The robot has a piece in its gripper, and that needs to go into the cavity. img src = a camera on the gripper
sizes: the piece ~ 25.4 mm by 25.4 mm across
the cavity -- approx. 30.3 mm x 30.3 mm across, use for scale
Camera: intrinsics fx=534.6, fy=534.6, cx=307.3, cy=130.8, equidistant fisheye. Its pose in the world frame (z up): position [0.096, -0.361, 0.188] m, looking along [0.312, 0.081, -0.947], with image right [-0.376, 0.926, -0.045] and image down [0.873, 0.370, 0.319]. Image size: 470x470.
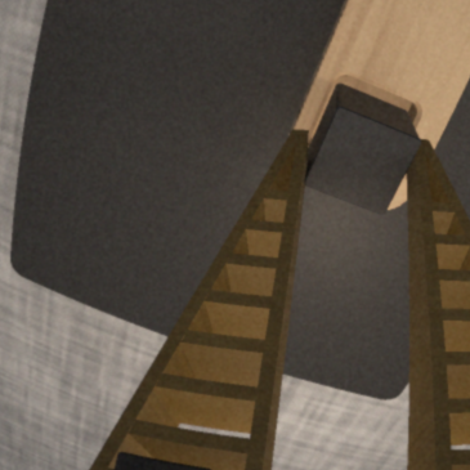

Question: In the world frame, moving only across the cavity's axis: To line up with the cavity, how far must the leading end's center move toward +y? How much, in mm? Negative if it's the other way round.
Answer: 2.7
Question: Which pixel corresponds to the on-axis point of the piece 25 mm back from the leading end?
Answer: [361, 159]
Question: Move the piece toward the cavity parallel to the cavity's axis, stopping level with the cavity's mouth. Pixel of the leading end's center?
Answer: [356, 124]
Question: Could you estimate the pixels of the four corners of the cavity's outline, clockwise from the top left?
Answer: [339, 72], [421, 106], [384, 182], [304, 151]
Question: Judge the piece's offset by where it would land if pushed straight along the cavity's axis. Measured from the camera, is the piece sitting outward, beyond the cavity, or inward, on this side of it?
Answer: Inward
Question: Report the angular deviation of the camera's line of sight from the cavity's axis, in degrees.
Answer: 19°
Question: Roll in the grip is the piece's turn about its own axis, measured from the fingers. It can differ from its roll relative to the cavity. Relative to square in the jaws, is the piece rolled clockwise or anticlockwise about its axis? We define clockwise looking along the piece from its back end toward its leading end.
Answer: Clockwise
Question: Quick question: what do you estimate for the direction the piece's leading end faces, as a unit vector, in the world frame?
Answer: [0.00, 0.00, -1.00]
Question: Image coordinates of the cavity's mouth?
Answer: [362, 129]
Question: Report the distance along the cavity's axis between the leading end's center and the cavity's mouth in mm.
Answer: 7.4 mm
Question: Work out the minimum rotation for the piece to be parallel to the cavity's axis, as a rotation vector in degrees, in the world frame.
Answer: [0, 0, 0]
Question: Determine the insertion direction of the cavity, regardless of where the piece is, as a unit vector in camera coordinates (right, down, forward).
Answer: [0.04, -0.32, 0.95]
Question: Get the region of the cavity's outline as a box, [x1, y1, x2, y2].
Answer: [304, 72, 421, 182]
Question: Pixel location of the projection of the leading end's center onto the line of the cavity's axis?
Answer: [364, 136]
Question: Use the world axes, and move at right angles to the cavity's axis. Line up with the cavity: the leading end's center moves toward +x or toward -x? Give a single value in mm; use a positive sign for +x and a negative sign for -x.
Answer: 1.0
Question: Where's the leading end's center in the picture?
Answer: [357, 130]
